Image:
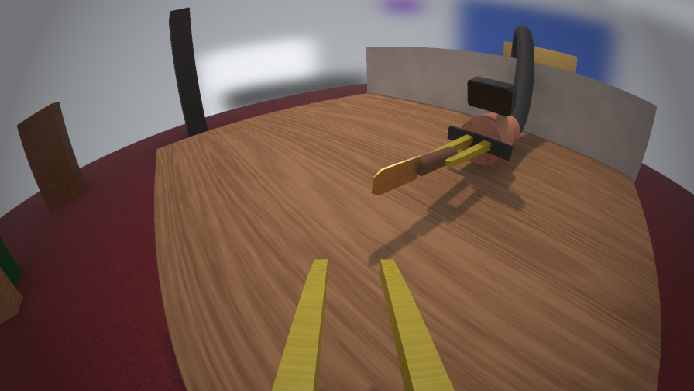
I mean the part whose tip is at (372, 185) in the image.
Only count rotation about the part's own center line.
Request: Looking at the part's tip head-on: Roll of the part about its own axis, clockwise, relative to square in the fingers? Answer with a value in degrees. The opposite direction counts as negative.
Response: 6

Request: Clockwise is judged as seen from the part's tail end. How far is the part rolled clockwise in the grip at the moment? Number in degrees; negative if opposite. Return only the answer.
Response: -6

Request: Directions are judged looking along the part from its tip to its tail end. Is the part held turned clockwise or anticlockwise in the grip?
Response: Clockwise
